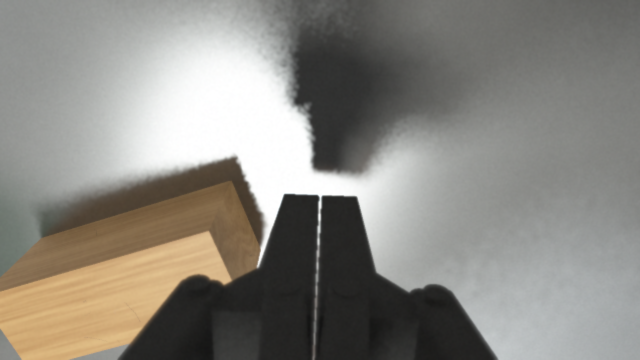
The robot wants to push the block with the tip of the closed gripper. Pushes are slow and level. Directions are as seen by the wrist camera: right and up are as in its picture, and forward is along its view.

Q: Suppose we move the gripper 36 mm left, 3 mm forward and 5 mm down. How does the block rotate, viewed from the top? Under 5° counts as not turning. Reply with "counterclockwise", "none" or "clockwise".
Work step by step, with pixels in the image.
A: The push goes from (319, 225) to (180, 242).
In the image, it goes mostly left.
The center of mass is at (133, 271). Projected to the push's height, it's at (119, 295).
The push's line passes above the center of mass.
Pushing left, above the center of mass, turns it counterclockwise.
Answer: counterclockwise

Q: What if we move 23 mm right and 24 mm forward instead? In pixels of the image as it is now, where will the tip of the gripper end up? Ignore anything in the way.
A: (396, 218)

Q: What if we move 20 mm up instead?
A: (319, 148)
